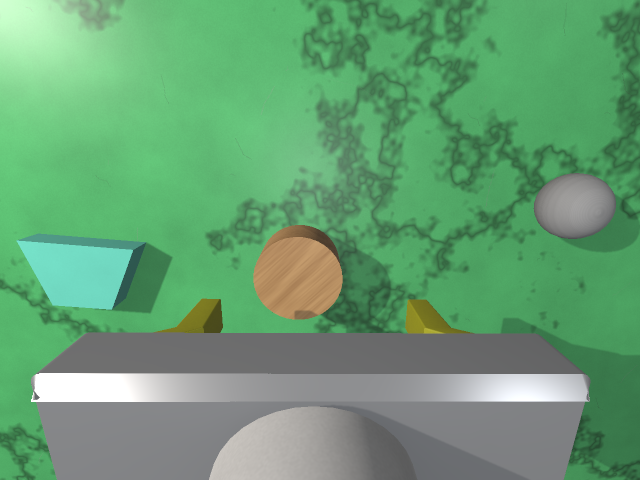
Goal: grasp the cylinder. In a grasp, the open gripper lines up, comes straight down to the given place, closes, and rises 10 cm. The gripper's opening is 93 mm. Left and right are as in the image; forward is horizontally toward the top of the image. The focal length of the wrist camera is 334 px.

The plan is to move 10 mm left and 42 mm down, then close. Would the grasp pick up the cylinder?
Yes
